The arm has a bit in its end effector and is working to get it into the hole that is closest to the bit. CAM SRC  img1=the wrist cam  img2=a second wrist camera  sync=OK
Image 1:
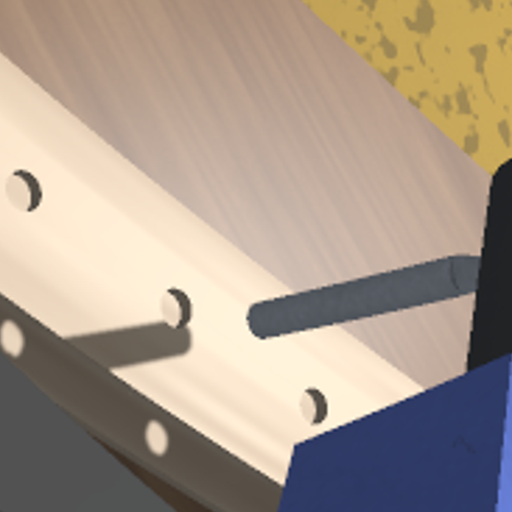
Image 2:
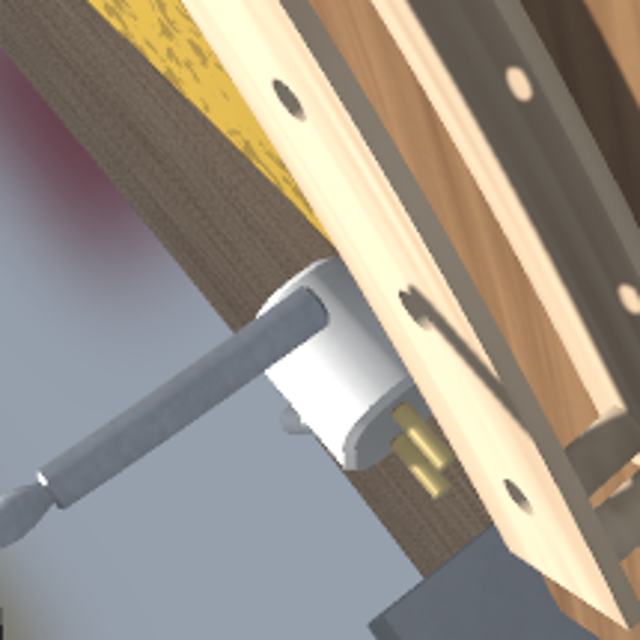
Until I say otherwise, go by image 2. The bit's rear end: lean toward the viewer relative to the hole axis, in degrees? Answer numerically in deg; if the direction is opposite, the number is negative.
-0.6
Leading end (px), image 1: (258, 321)
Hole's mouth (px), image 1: (176, 308)
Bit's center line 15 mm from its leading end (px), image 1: (369, 296)
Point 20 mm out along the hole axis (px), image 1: (313, 275)
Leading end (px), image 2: (318, 303)
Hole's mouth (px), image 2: (414, 310)
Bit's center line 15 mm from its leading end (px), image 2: (162, 413)
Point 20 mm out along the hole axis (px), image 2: (219, 464)
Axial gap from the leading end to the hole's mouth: 6.3 mm
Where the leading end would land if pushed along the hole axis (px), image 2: (378, 254)
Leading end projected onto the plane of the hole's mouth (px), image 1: (217, 329)
